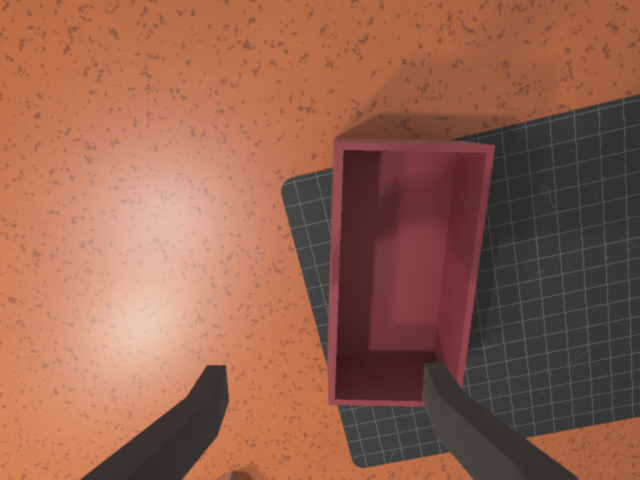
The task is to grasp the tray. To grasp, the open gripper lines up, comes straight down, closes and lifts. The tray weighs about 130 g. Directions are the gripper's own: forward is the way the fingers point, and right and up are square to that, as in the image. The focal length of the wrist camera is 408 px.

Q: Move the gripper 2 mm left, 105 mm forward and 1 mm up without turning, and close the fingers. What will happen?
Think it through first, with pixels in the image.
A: Open fingertips: [260, 283] and [381, 282]
Their height above the table: 32 mm
Way in: clear.
The fingers overlap it by 23 mm from their tips.
Width at the pads: 4 mm
Once gripped, the pads press on it head-on.
Weight: about 130 g
Center of mass: [394, 267], 42 mm horizontally from the middle of where it's gripped
The pads can hold that.
Answer: It's held firmly, and lifts cleanly.
